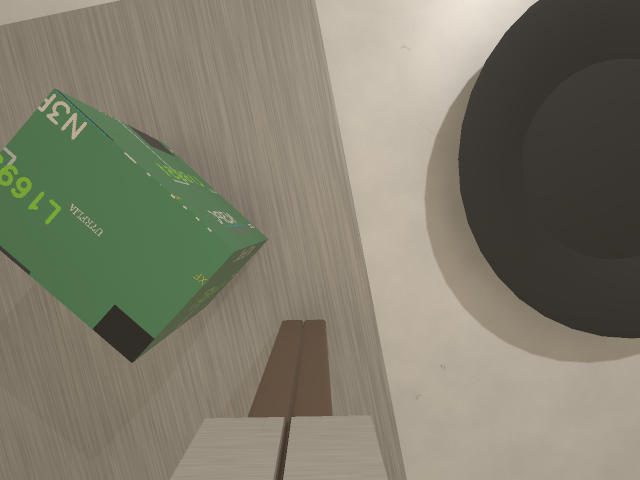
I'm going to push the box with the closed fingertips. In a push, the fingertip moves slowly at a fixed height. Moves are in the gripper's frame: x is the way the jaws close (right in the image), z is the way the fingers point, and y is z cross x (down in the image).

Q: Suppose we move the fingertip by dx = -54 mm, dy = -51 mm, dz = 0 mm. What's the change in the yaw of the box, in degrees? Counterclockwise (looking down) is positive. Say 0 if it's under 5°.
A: 0

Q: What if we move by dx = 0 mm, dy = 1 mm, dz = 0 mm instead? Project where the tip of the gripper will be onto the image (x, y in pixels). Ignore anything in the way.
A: (304, 338)
